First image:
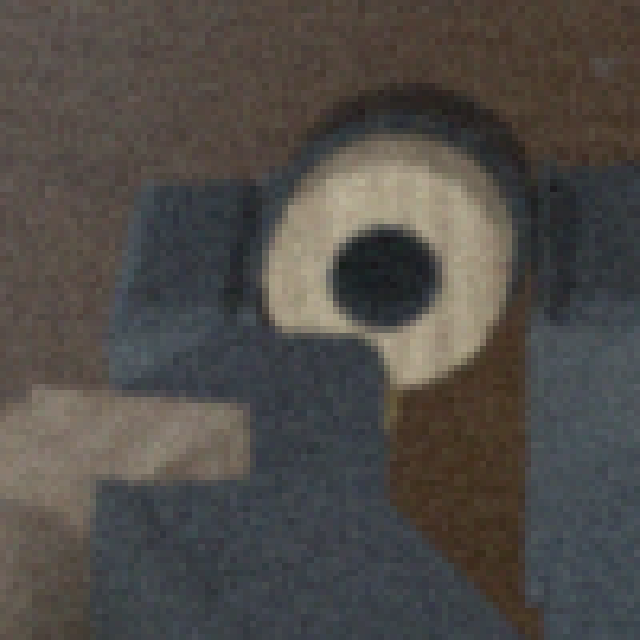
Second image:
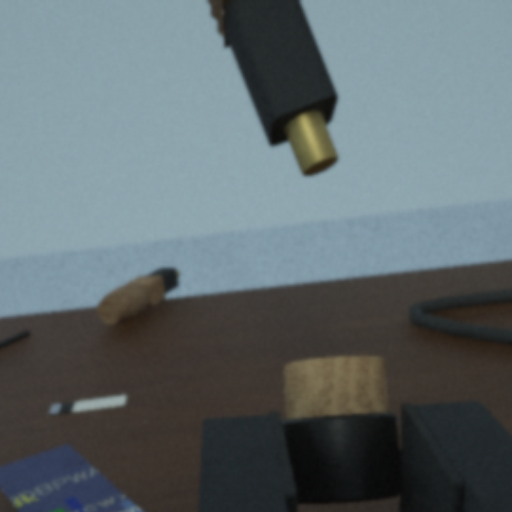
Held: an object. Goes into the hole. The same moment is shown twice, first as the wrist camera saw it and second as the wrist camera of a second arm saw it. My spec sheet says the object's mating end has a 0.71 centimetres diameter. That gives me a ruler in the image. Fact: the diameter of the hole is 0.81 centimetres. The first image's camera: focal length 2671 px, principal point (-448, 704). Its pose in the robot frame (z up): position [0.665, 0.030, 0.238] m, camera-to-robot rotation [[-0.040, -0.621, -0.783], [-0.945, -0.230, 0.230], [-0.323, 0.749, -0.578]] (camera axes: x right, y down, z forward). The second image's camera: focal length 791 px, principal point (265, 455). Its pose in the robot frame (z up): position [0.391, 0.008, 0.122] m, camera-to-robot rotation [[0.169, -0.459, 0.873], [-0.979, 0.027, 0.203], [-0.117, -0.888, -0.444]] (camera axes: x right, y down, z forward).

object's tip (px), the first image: (347, 392)
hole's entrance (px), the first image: (384, 278)
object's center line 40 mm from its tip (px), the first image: (53, 593)
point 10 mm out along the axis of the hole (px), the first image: (374, 313)
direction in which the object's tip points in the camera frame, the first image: [0.62, -0.36, 0.70]
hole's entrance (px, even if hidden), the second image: (333, 362)
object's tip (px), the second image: (320, 167)
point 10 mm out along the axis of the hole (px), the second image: (329, 305)
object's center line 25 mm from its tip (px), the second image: (267, 34)
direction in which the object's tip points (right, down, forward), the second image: [0.37, 0.93, 0.02]
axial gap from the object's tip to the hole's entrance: 34.6 mm
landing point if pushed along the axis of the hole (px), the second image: (333, 363)
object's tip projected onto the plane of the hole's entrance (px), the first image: (387, 258)
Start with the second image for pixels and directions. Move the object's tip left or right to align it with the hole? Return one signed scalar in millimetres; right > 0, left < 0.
0.0
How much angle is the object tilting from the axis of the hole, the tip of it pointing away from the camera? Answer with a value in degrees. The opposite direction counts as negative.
2
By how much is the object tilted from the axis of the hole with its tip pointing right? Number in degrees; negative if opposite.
18
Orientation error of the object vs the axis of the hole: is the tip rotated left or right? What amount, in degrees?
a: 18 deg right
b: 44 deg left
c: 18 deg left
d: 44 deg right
a
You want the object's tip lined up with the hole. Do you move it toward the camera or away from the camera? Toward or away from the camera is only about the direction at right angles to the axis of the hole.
toward
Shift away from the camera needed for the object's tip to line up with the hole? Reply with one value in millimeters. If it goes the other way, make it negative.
-1.6
